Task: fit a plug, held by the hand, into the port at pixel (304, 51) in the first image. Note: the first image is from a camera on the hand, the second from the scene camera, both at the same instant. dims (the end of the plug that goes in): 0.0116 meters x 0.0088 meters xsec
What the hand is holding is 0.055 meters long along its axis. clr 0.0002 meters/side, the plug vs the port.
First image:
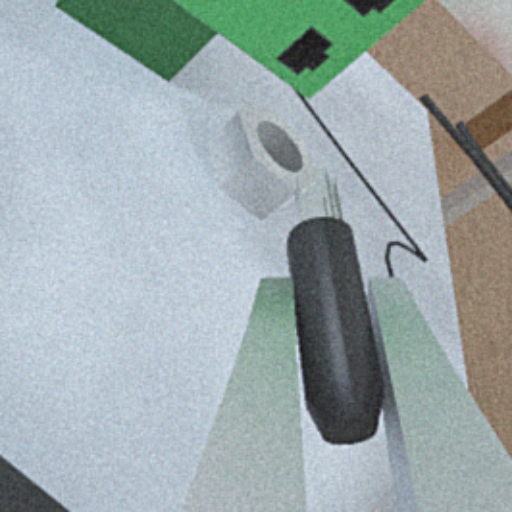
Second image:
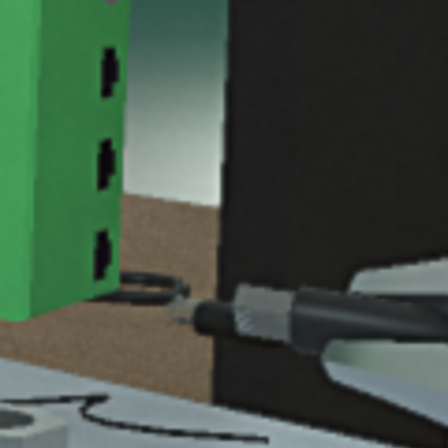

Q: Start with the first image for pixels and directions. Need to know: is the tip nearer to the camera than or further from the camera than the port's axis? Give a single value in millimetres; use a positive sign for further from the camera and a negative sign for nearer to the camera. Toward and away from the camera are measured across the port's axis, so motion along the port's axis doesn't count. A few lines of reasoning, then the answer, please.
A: The first image: tip at [310, 185], port at [304, 51]
The second image: tip at [238, 308], port at [100, 255]
Let g be the gap along the axis, d the offset away from the first image's camera, and s the offset to the right in the first image
s ≈ -3.0 mm
In the first image it looks 30.6 mm out along the axis: 0.56 g + 0.83 d + 0.01 s = 30.6
In the second image it looks 36.0 mm out along the axis: 0.91 g + 0.37 d + 0.2 s = 36.0
Solving: g = 34.7 mm, d = 13.5 mm
Answer: 13.5
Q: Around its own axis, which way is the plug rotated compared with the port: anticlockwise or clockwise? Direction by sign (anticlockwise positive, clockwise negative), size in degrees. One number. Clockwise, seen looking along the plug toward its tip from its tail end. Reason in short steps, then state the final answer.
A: Across its tip, its midline runs from [291, 186] to [329, 184]
Matched to the port, that would run from [296, 177] to [323, 193]
So it's rolled about 42° anticlockwise
Answer: 42
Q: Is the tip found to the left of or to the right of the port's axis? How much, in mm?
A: 3.0 mm left
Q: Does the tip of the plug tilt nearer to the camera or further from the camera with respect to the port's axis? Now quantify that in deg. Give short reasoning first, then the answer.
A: If it were straight, the plug would be seen about 45° from end-on
It's seen about 51° from end-on
Its tail end leans 51 - 45 = 6° further from the camera, so its tip points nearer to the camera
Answer: 6 degrees nearer
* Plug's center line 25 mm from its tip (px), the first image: [325, 280]
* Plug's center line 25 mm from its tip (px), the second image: [335, 324]
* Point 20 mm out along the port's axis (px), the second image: [172, 264]
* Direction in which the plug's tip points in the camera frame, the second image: [-0.91, -0.12, 0.40]
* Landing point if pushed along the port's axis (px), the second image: [113, 292]
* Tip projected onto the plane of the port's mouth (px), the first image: [298, 94]
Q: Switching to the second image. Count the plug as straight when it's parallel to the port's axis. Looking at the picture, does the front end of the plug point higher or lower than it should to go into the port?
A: higher
